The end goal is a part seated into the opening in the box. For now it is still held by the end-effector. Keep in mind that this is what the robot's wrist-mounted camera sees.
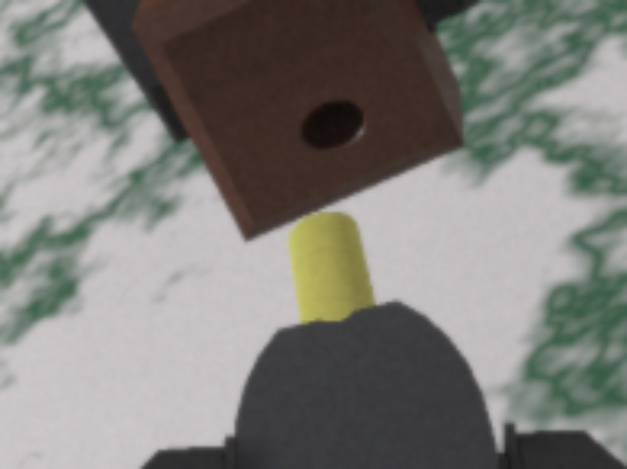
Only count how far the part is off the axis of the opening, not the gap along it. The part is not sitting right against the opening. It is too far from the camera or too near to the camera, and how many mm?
Too near to the camera, by 2 mm.

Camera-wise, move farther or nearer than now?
Farther

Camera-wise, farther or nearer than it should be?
Nearer

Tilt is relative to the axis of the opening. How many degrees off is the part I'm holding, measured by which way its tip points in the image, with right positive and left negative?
-7°

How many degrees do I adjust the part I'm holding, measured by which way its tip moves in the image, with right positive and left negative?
7°

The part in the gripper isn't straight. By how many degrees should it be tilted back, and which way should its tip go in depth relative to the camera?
3°, tip away from the camera

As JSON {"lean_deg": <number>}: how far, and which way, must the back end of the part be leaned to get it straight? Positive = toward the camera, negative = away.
{"lean_deg": 3}

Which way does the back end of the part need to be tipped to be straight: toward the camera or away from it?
The back end needs to be tipped toward the camera.

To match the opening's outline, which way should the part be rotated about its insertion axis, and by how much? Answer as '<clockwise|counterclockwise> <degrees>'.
counterclockwise 13

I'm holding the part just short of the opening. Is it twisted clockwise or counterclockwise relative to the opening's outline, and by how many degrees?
Clockwise, 13 degrees.

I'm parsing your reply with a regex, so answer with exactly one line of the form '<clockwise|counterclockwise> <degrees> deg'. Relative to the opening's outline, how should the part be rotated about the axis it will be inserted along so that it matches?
counterclockwise 13 deg
